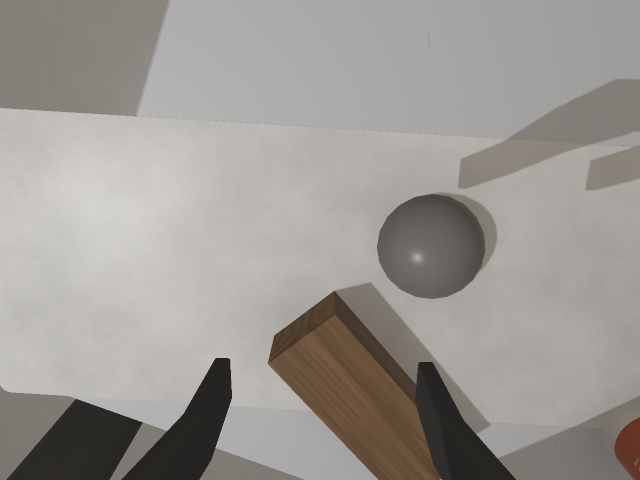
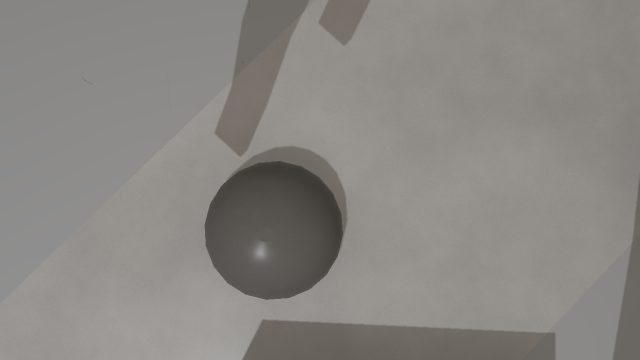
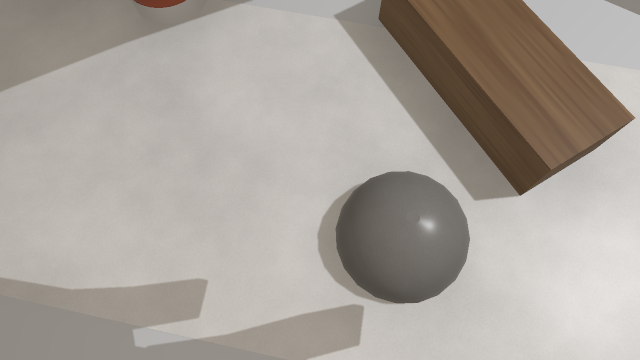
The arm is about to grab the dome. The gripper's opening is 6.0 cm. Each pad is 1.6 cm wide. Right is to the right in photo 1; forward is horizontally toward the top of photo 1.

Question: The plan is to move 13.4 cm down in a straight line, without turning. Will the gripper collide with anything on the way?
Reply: No.
